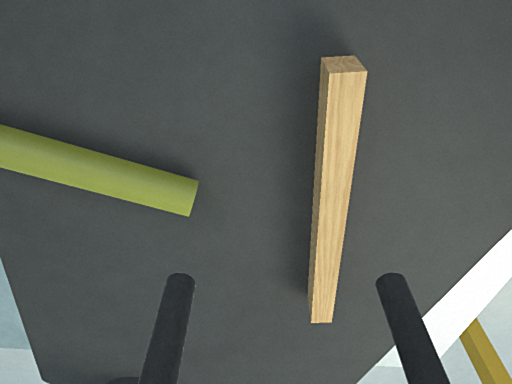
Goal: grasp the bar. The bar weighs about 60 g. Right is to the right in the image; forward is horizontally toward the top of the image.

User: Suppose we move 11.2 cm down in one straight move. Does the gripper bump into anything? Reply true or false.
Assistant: true

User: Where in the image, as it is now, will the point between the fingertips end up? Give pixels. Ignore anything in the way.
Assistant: (274, 145)

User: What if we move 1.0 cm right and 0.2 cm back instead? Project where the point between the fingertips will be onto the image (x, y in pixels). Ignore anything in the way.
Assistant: (308, 283)

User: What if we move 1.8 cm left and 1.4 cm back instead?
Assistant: (242, 300)
